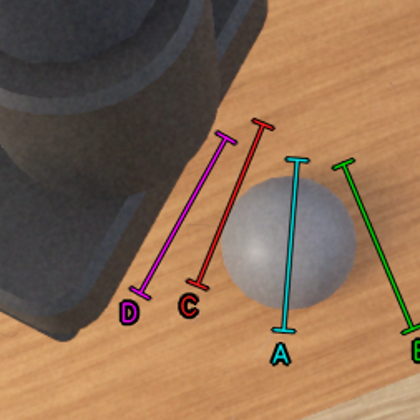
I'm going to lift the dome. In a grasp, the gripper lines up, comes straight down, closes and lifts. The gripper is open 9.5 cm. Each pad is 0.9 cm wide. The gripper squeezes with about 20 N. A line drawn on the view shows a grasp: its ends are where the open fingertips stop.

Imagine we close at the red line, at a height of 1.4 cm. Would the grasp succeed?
No.
